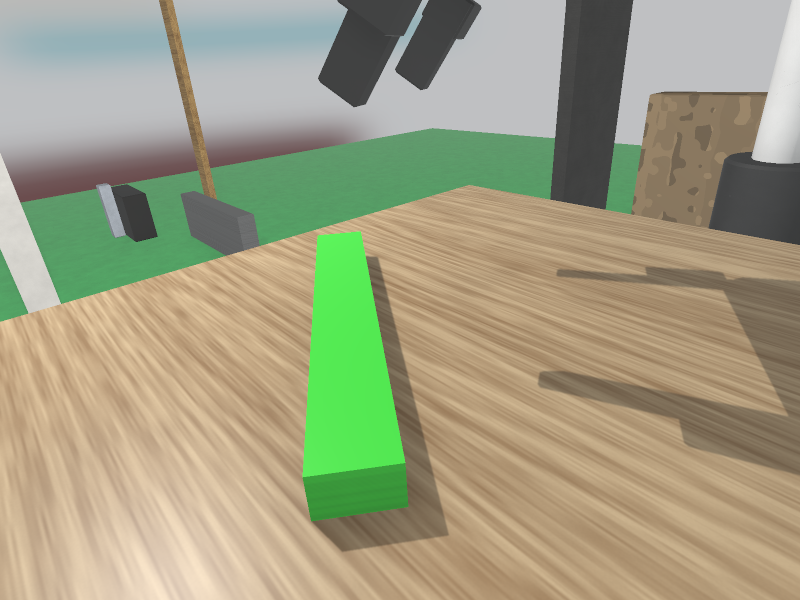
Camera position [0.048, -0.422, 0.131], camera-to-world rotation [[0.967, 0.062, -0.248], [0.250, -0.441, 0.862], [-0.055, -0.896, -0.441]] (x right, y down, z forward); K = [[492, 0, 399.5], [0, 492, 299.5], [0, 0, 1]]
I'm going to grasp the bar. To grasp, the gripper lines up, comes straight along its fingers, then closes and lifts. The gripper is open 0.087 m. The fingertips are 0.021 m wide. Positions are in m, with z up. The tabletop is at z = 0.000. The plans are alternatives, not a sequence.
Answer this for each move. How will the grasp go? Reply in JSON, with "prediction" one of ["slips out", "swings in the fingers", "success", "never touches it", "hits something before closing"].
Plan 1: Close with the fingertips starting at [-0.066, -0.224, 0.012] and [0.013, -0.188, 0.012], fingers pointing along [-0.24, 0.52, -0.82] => {"prediction": "success"}
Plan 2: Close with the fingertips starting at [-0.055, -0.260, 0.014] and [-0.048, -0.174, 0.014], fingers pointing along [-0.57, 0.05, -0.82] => {"prediction": "hits something before closing"}
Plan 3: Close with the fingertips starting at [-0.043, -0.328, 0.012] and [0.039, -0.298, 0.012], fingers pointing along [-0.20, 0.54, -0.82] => {"prediction": "success"}
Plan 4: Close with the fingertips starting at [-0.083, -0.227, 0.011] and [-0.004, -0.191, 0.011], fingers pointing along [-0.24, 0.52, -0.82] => {"prediction": "success"}
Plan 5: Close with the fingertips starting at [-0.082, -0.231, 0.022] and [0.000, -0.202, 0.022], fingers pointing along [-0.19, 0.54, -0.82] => {"prediction": "success"}
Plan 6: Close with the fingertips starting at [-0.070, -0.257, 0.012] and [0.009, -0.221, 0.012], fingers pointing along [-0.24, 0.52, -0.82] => {"prediction": "success"}
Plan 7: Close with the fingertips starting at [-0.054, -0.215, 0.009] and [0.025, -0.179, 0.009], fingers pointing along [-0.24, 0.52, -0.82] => {"prediction": "hits something before closing"}
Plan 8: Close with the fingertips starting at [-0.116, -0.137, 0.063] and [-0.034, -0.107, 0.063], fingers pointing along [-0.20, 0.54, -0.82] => {"prediction": "never touches it"}
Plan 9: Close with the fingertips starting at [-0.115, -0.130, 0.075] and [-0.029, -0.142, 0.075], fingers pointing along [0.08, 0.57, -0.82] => {"prediction": "never touches it"}
